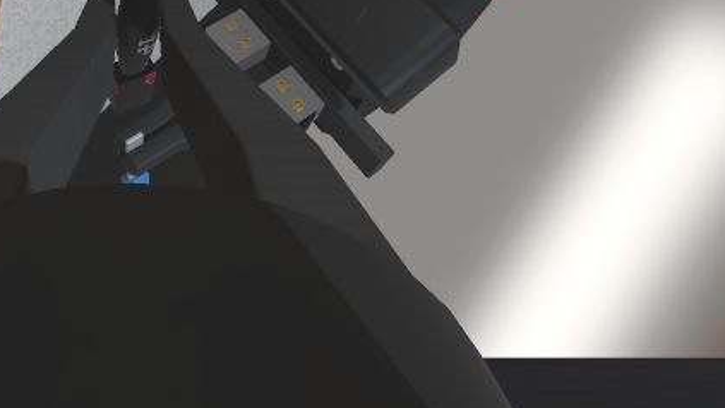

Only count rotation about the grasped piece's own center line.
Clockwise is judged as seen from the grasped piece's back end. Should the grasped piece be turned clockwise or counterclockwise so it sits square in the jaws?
clockwise

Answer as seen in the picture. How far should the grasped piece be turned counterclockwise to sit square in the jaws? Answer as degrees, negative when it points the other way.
-23

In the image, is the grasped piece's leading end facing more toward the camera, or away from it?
away
